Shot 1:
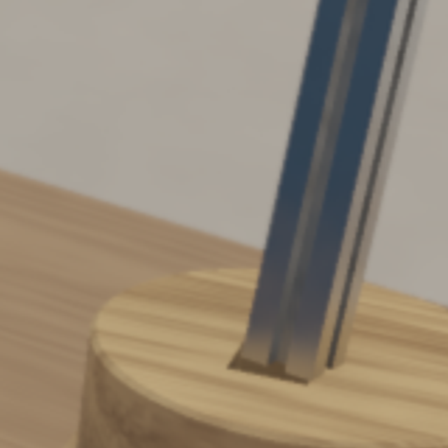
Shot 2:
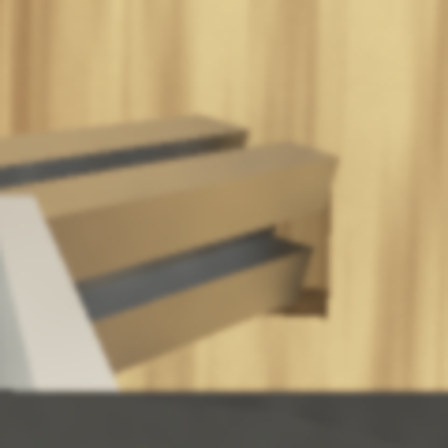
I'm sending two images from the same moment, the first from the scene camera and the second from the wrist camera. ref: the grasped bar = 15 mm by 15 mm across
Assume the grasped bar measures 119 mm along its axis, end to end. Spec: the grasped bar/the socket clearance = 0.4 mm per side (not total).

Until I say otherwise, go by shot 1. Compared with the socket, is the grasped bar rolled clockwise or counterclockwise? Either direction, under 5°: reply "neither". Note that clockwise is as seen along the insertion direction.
Clockwise

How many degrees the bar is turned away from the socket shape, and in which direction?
14° clockwise

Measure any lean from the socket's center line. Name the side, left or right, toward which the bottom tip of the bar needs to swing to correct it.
right

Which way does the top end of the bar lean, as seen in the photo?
Right

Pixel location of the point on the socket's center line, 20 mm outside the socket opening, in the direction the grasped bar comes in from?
(289, 265)

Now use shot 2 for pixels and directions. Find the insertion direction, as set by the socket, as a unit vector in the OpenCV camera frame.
[0.29, -0.13, 0.95]

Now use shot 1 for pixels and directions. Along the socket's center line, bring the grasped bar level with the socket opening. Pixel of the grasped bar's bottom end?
(291, 365)

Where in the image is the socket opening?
(275, 362)

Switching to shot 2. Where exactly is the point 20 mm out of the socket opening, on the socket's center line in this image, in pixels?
(216, 263)

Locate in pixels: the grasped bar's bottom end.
(248, 206)

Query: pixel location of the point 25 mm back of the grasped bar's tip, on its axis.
(183, 223)

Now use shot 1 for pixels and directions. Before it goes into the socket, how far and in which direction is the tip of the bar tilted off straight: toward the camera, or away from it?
4° toward the camera

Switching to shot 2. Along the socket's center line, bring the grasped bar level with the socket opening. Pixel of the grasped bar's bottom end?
(250, 205)

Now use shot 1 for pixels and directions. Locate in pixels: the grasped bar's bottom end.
(292, 360)

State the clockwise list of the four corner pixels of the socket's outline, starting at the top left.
(244, 339), (323, 356), (307, 385), (225, 368)

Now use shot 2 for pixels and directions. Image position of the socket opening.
(252, 237)

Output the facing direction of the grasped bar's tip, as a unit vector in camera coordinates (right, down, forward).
[0.36, -0.08, 0.93]
